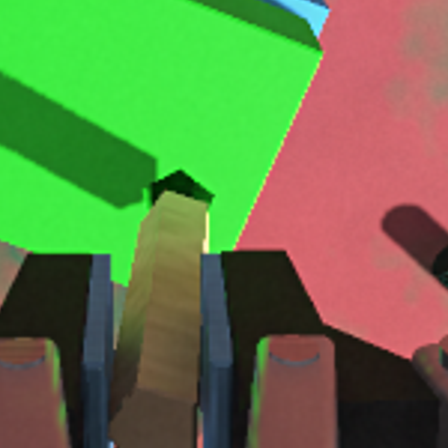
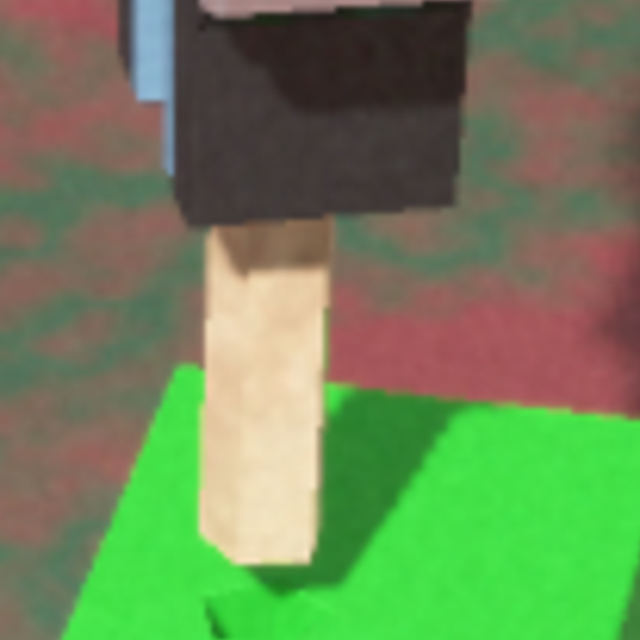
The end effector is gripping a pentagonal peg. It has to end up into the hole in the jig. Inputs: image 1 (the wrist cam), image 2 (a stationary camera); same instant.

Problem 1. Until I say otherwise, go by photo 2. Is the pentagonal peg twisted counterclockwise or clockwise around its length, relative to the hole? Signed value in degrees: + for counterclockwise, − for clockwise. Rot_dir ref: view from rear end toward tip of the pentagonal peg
23
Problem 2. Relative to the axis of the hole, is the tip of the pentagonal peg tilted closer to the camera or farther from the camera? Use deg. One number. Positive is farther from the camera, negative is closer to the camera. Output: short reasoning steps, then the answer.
If it were straight, the pentagonal peg would be seen about 59° from end-on
It's seen about 63° from end-on
Its rear end leans 63 - 59 = 4° farther from the camera, so its tip points closer to the camera
Answer: -4
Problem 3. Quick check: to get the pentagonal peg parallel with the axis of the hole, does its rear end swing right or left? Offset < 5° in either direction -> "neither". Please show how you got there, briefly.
Tip at (263, 541)
20 mm back along its center line: (274, 301)
If it were straight, that would be at (267, 309)
The difference has a component of 5.9 px right
At about 13.07 px/mm, that's 5.9 / 13.07 = 0.5 mm
Its rear end leans asin(0.5 / 20) = 1° that way, so its tip points left
Answer: neither
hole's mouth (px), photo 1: (176, 203)
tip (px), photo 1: (177, 222)
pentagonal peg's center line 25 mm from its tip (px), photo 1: (168, 303)
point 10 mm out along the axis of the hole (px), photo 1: (178, 233)
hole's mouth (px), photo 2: (262, 612)
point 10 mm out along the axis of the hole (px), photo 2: (265, 500)
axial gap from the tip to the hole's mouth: 6.4 mm
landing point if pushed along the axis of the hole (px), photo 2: (261, 612)
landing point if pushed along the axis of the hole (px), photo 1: (176, 204)
